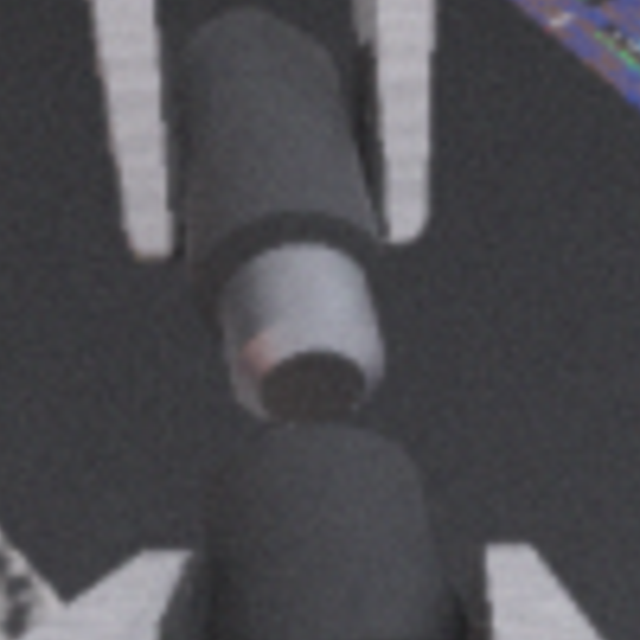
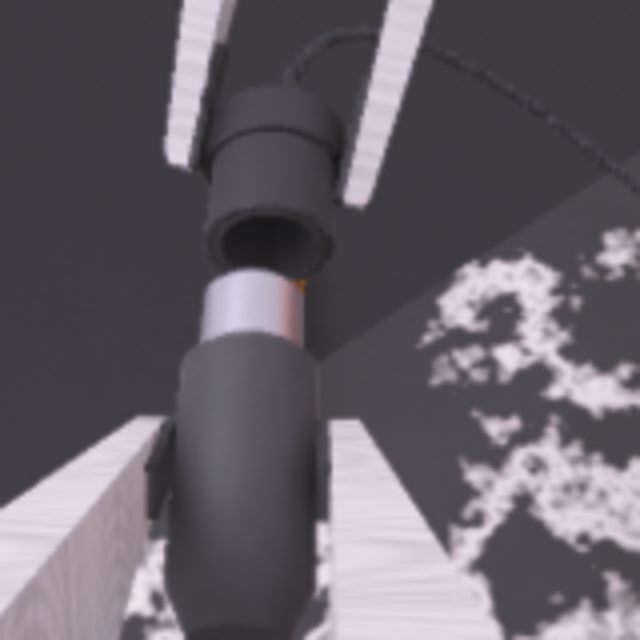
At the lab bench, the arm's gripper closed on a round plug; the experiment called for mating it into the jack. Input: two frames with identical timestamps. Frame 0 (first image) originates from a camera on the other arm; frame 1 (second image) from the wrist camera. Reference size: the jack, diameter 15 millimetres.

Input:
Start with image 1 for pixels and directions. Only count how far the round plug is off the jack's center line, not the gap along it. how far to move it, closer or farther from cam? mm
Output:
farther, 2.5 mm
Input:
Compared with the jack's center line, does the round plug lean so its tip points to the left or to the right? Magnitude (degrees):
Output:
Right, 1°
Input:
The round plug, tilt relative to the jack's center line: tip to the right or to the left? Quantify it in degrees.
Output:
Right, 1°
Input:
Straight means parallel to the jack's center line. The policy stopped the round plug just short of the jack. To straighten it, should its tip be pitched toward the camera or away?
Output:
Its tip should be pitched away from the camera.
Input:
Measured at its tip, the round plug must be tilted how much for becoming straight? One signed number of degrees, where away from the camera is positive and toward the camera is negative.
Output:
+2°
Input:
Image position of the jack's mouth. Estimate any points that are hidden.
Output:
x=309, y=493
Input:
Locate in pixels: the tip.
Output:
x=312, y=388
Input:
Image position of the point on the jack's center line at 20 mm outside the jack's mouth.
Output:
x=282, y=335
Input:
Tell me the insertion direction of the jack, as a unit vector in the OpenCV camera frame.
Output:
[0.16, 0.75, -0.64]
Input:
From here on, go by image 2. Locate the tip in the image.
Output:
x=254, y=289
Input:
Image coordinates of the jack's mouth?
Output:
x=269, y=247
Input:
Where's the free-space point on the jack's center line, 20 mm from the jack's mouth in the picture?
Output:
x=262, y=355
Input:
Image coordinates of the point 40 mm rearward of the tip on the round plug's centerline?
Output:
x=241, y=547
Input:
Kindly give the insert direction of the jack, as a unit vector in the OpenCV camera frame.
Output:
[0.04, -0.81, 0.59]
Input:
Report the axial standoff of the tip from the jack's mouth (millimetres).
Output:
10.3 mm
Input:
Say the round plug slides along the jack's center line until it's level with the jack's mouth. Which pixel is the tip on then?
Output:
x=258, y=235
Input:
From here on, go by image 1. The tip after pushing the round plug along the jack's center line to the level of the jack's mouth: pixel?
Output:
x=327, y=472
